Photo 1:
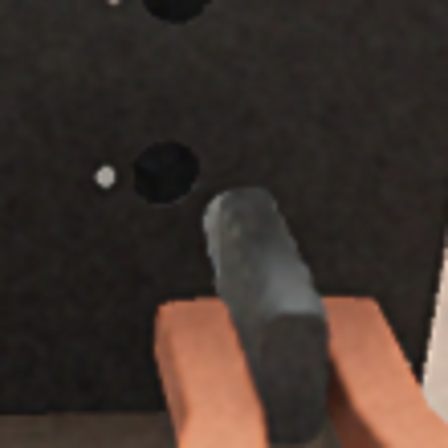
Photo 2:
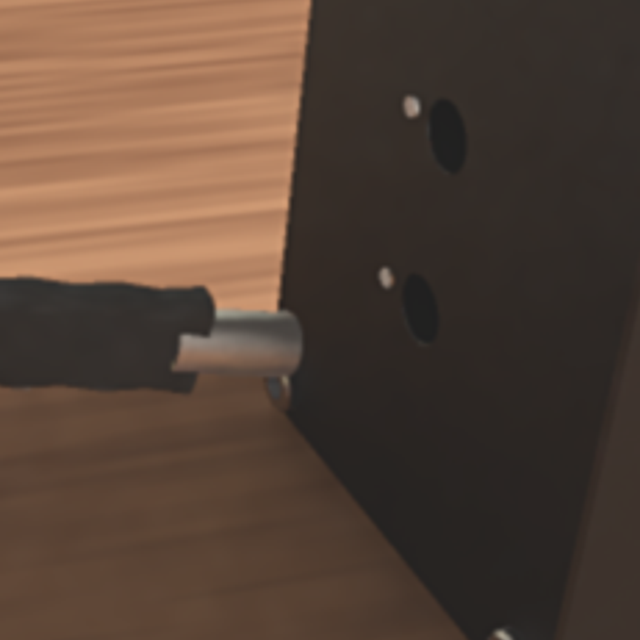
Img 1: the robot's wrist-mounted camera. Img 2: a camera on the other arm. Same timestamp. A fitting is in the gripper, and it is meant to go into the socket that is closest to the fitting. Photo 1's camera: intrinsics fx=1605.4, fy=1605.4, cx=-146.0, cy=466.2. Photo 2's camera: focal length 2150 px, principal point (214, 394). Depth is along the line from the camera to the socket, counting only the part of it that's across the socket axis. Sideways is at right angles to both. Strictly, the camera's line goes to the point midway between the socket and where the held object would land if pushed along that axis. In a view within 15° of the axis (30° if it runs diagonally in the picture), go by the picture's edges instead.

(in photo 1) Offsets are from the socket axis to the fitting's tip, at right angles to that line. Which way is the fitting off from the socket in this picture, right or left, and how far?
Right, 5.3 mm
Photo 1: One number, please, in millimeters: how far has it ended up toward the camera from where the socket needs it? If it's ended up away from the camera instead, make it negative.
+0.8 mm
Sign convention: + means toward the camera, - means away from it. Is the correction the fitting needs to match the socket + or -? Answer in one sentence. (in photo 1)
The correction is -.
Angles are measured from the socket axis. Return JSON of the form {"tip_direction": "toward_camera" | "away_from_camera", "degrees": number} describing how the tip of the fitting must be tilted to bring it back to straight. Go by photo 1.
{"tip_direction": "toward_camera", "degrees": 13.2}
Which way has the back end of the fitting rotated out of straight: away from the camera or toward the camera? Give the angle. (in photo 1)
Toward the camera, 13.2°
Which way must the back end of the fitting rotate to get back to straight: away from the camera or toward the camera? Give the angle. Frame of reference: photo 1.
Away from the camera, 13.2°
